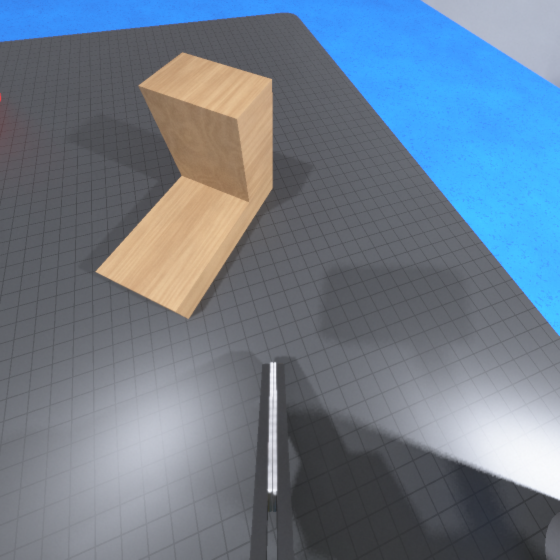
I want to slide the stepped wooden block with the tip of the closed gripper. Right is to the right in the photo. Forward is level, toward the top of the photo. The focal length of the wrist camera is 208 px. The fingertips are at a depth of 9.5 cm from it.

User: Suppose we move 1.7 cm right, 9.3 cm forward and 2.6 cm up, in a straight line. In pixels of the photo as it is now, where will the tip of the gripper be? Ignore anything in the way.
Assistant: [309, 176]

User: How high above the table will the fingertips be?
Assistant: 3.2 cm

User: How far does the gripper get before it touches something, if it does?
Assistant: All the way

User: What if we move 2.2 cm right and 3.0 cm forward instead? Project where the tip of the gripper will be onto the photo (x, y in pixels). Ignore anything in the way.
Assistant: [316, 309]

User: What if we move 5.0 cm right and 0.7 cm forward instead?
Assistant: [379, 357]

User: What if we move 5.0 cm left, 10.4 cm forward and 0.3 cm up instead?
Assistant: [195, 192]
